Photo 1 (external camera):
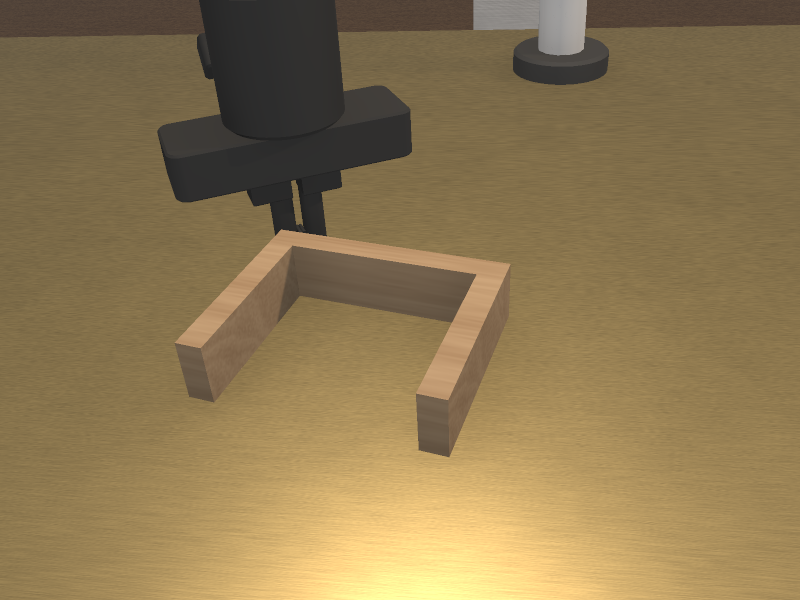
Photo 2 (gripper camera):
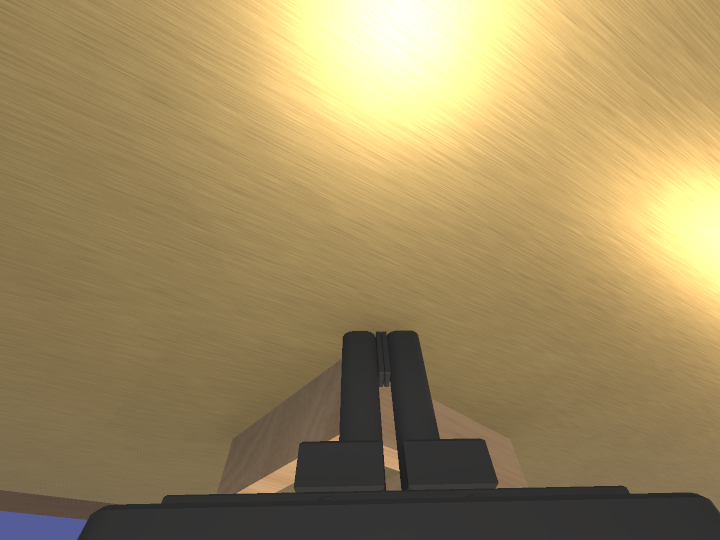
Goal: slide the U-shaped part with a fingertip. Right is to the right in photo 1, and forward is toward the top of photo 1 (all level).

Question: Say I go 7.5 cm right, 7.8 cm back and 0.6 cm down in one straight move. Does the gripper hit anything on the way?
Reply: Yes.
